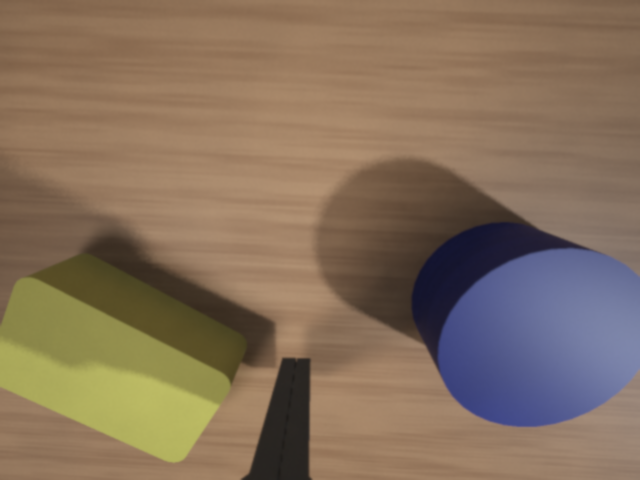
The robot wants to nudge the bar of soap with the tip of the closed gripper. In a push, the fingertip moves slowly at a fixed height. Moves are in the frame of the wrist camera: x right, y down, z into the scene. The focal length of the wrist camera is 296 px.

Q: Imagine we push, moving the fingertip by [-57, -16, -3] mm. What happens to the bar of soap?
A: It slides, and turns counterclockwise by about 15° (seen from above).

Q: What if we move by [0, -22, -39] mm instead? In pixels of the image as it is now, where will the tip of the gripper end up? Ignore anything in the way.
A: [284, 371]

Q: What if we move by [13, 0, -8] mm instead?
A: [329, 392]
